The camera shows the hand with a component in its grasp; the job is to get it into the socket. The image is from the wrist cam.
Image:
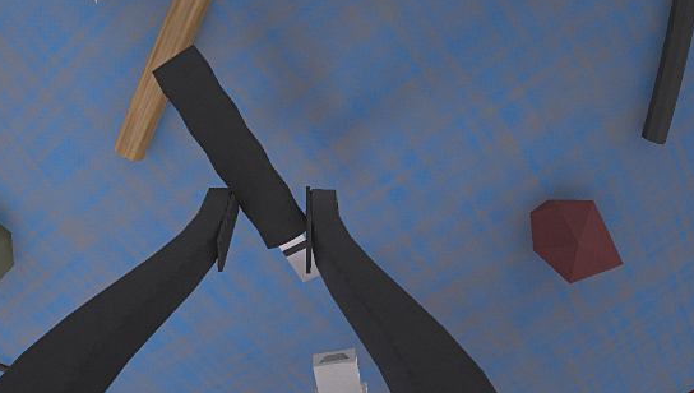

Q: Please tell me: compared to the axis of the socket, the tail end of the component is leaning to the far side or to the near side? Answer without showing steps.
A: Far side

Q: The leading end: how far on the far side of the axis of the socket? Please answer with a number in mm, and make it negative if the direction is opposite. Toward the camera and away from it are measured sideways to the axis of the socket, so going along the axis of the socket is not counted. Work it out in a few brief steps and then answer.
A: Leading end at [315, 275], socket at [334, 357]
Gap along the axis ≈ 25.1 mm
Pushed straight in, it lands at [330, 353]
Its miss has a component of 4.6 px to the far side
Scale that way ≈ 2.13 px/mm
Offset = 4.6 / 2.13 = 2.2 mm
Answer: +2.2

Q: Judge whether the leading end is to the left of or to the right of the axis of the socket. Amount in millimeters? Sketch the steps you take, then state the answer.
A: Leading end at [315, 275], socket at [334, 357]
Gap along the axis ≈ 25.1 mm
Pushed straight in, it lands at [330, 353]
Its miss has a component of 2.8 px left
Scale that way ≈ 3.65 px/mm
Offset = 2.8 / 3.65 = 0.8 mm
Answer: 0.8 mm left

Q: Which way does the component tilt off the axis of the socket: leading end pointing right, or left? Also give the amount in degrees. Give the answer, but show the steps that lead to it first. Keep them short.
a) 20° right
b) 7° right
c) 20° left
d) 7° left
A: Leading end at [315, 275]
50 mm back along its center line: [205, 109]
If it were straight, that would be at [275, 81]
The difference has a component of 75.0 px left
At about 4.36 px/mm, that's 75.0 / 4.36 = 17.2 mm
Its tail end leans asin(17.2 / 50) = 20° that way, so its leading end points right
Answer: a

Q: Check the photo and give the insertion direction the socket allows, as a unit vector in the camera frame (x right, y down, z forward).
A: [0.20, 0.91, 0.36]

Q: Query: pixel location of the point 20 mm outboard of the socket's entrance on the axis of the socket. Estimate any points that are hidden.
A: [322, 295]

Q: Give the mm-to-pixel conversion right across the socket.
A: 3.7

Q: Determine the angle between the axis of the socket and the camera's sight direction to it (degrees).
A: 53

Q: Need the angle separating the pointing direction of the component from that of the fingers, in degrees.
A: 91
